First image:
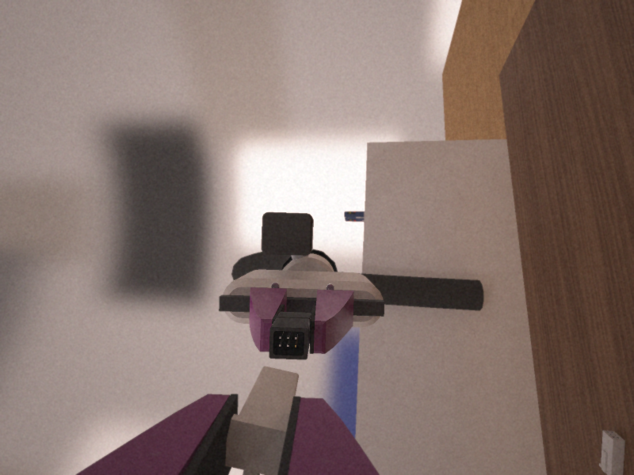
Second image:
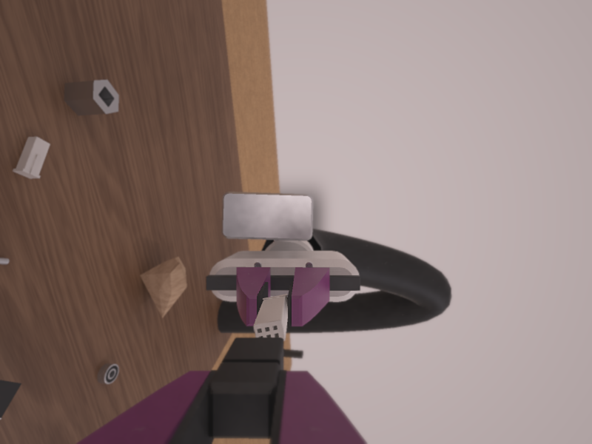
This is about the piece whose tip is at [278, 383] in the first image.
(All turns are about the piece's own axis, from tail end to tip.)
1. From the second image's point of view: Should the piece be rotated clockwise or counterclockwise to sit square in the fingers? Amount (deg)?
Clockwise, 11°
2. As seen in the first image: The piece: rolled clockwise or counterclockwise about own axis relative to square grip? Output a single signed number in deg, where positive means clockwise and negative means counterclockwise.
11
